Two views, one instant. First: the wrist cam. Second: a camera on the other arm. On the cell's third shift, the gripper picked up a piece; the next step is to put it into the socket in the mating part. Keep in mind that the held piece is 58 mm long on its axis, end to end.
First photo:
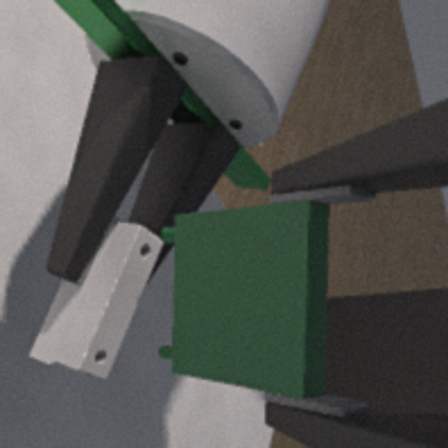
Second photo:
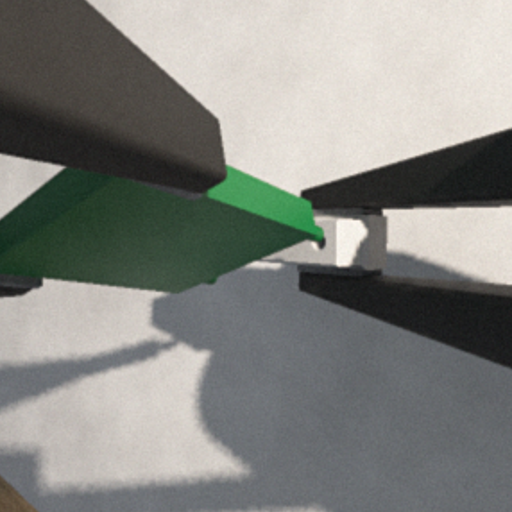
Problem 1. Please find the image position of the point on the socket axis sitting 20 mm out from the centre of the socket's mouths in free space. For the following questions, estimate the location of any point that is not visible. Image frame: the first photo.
(170, 315)
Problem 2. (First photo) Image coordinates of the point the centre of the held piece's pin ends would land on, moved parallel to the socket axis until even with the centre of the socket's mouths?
(141, 288)
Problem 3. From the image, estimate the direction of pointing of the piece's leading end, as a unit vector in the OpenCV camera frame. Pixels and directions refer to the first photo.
[-0.70, -0.03, 0.72]
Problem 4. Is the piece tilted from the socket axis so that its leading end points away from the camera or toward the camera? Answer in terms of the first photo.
away
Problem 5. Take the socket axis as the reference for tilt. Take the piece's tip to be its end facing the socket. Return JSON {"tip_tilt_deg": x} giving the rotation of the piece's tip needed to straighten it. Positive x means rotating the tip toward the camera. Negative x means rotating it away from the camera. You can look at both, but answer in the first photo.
{"tip_tilt_deg": 9}
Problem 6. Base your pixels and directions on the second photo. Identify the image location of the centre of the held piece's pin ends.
(261, 258)
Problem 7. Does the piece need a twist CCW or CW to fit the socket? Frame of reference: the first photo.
It needs a 22° twist CW.
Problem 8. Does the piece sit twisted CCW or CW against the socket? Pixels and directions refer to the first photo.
It sits twisted 22° CCW.
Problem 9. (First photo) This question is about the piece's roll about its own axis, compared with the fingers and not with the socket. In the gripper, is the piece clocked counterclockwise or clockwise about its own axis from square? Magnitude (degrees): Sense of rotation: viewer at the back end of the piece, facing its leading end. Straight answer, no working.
0 degrees
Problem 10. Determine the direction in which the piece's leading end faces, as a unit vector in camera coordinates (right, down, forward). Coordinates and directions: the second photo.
[0.61, 0.18, 0.77]
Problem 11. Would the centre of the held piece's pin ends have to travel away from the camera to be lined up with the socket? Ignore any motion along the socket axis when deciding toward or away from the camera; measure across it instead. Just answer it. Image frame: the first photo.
no
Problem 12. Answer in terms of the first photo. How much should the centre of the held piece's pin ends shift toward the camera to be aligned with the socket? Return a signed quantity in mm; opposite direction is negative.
5.7
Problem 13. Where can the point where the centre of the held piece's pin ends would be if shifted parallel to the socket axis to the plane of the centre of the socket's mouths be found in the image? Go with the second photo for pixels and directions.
(287, 257)
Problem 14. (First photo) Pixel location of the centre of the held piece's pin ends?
(163, 293)
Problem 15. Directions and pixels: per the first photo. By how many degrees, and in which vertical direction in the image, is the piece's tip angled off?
7° down
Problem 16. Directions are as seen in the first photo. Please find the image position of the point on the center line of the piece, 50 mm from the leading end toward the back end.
(292, 298)
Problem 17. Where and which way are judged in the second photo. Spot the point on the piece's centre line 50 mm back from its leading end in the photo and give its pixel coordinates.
(84, 216)
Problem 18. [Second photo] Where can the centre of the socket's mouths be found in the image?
(269, 240)
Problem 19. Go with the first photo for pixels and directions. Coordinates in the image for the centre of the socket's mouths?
(123, 302)
